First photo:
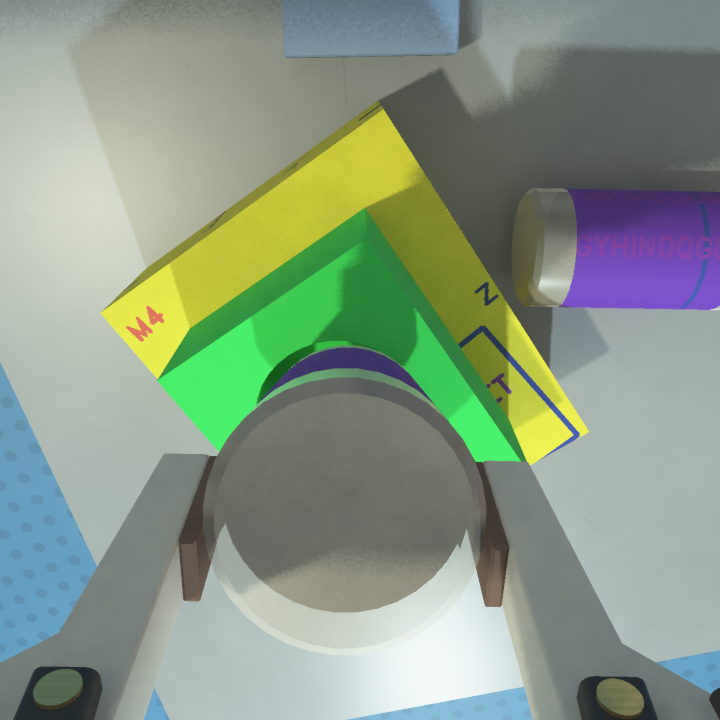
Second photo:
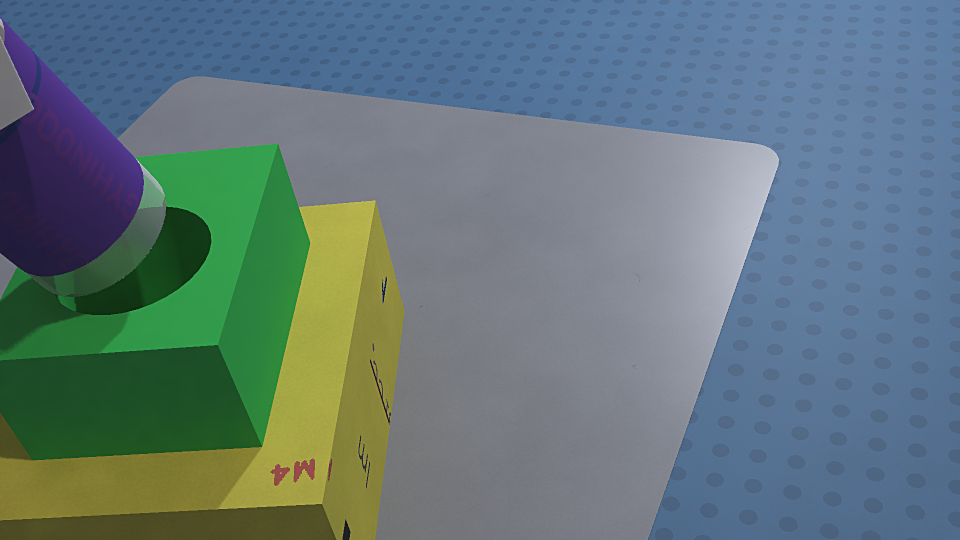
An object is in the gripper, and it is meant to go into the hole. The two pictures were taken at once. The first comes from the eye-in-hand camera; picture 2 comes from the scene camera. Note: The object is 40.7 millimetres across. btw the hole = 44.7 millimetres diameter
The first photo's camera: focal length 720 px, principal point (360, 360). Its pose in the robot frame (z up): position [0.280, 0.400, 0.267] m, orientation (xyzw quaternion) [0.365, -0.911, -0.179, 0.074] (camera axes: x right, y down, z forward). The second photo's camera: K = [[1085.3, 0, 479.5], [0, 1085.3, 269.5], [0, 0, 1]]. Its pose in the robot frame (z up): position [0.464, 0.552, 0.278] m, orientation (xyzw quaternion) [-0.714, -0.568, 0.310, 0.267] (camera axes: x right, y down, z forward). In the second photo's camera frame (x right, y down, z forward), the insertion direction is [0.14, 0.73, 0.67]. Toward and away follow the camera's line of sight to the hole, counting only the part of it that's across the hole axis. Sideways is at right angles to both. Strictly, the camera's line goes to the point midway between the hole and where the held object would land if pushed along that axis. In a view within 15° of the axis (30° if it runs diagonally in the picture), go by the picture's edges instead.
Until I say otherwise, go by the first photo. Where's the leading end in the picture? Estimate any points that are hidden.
(347, 424)
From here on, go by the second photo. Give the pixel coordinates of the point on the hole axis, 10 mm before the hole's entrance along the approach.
(118, 230)
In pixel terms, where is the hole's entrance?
(131, 258)
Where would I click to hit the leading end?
(103, 235)
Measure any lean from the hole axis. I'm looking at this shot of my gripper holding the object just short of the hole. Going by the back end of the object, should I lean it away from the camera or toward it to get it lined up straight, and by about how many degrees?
Away from the camera, 7°
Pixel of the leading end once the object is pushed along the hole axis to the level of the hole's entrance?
(116, 262)
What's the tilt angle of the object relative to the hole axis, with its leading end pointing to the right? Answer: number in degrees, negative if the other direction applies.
+16
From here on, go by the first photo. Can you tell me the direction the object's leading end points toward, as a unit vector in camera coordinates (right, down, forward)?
[-0.01, -0.08, 1.00]
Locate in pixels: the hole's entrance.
(338, 418)
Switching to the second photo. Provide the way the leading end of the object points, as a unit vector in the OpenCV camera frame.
[0.32, 0.52, 0.79]
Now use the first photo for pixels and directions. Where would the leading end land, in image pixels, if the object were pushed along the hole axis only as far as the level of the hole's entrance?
(347, 407)
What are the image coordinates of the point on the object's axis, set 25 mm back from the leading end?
(346, 443)
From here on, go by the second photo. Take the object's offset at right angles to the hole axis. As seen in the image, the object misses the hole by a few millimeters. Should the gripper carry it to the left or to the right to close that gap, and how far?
To the right, 4 mm
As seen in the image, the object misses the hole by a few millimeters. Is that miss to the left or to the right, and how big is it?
To the left, 4 mm
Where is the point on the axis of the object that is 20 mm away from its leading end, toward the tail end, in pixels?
(56, 192)
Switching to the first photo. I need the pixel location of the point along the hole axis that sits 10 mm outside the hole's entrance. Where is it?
(337, 436)
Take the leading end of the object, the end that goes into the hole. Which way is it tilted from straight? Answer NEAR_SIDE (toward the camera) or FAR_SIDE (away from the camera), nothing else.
FAR_SIDE
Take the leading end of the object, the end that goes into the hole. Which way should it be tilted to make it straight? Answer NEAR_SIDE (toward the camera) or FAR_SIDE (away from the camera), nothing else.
NEAR_SIDE
